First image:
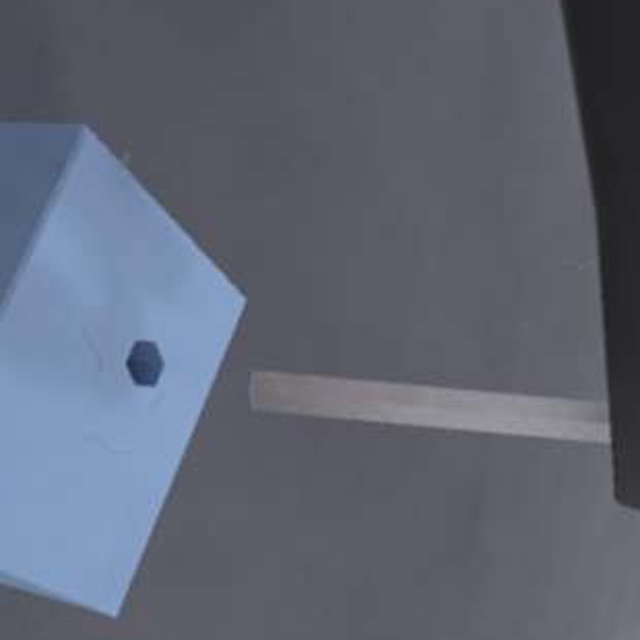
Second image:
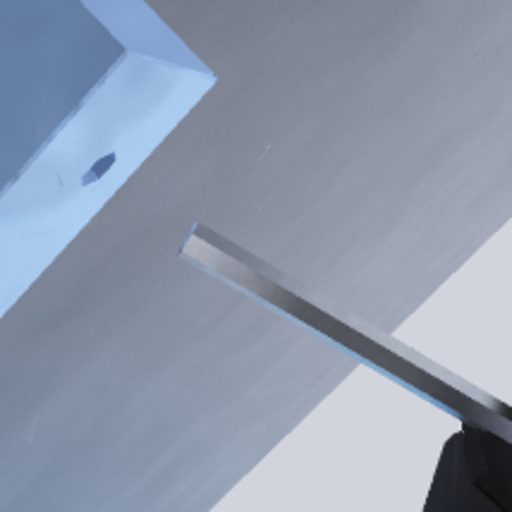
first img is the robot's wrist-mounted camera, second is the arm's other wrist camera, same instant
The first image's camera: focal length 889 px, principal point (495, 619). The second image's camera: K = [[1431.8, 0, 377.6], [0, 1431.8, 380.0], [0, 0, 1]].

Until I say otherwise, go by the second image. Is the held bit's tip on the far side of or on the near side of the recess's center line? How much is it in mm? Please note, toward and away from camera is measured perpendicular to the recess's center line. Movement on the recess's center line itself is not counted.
Far side, 3 mm

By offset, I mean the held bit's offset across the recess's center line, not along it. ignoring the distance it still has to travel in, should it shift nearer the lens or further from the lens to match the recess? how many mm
nearer the lens, 3 mm

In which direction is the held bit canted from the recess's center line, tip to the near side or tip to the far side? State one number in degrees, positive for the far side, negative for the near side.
-15

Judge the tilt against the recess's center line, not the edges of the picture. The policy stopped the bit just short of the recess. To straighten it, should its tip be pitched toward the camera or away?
Its tip should be pitched away from the camera.

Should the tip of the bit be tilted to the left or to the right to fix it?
The tip should be tilted to the right.
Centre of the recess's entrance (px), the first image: (145, 364)
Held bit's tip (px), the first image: (255, 390)
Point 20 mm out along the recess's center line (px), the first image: (314, 390)
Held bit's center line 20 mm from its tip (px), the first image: (459, 409)
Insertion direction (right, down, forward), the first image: [-0.90, -0.22, 0.37]
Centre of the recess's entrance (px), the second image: (99, 169)
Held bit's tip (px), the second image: (186, 238)
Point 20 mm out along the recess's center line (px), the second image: (231, 309)
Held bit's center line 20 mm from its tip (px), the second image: (350, 334)
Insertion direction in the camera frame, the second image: [-0.69, -0.72, 0.08]
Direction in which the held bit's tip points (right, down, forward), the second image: [-0.85, -0.49, -0.18]
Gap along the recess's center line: 11 mm
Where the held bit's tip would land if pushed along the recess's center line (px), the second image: (117, 165)
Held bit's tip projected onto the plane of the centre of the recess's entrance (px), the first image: (171, 376)
